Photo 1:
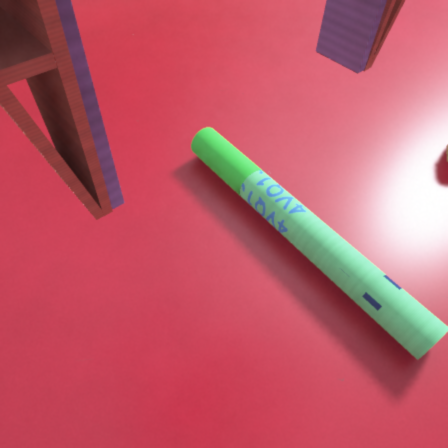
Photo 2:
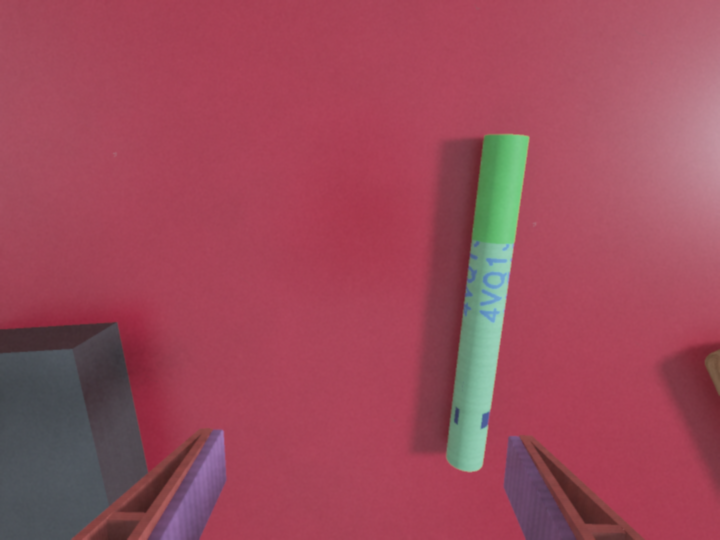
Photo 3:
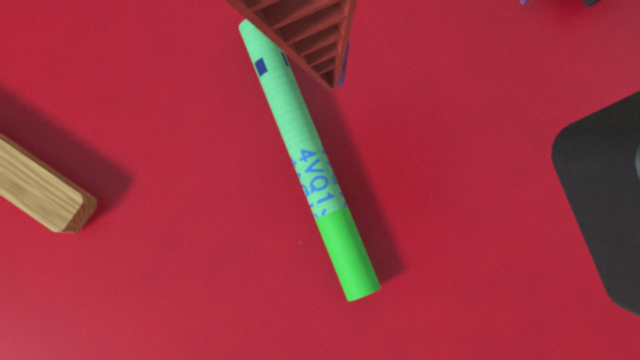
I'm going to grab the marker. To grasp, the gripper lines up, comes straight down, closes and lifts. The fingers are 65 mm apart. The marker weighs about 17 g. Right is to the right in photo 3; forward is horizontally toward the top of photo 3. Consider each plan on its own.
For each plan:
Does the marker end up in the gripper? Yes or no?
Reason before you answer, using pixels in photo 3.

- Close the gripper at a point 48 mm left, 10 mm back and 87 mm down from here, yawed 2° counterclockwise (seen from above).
Open fingertips: (230, 149) and (351, 90)
Their height above the table: 5 mm
Way in: clear.
The fingers overlap it by 11 mm from their tips.
Width at the pads: 16 mm
Once gripped, the pads press on it head-on.
Weight: about 17 g
Center of mass: (307, 155), 20 mm horizontally from the middle of where it's gripped
The pads can hold that.
Answer: Yes

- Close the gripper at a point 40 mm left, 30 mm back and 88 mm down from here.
Open fingertips: (246, 188) and (370, 132)
Their height above the table: 5 mm
Way in: clear.
The fingers overlap it by 11 mm from their tips.
Width at the pads: 16 mm
Once gripped, the pads press on it head-on.
Weight: about 17 g
Center of mass: (307, 155), 2 mm horizontally from the middle of where it's gripped
The pads can hold that.
Answer: Yes

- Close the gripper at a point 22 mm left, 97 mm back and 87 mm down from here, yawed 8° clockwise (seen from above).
Open fingertips: (280, 323) and (415, 281)
Their height above the table: 6 mm
Way in: clear.
The fingers overlap it by 11 mm from their tips.
Width at the pads: 15 mm
Once gripped, the pads press on it head-on.
Weight: about 17 g
Center of mass: (307, 155), 68 mm horizontally from the middle of where it's gripped
The pads can hold that.
Answer: Yes

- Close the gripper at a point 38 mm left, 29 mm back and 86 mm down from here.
Open fingertips: (250, 186) and (374, 130)
Their height above the table: 6 mm
Way in: clear.
The fingers overlap it by 10 mm from their tips.
Width at the pads: 15 mm
Once gripped, the pads press on it head-on.
Weight: about 17 g
Center of mass: (307, 155), 2 mm horizontally from the middle of where it's gripped
The pads can hold that.
Answer: Yes

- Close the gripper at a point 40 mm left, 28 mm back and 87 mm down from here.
Open fingertips: (246, 184) and (370, 128)
Their height above the table: 5 mm
Way in: clear.
The fingers overlap it by 11 mm from their tips.
Width at the pads: 15 mm
Once gripped, the pads press on it head-on.
Weight: about 17 g
Center of mass: (307, 155), 0 mm horizontally from the middle of where it's gripped
The pads can hold that.
Answer: Yes
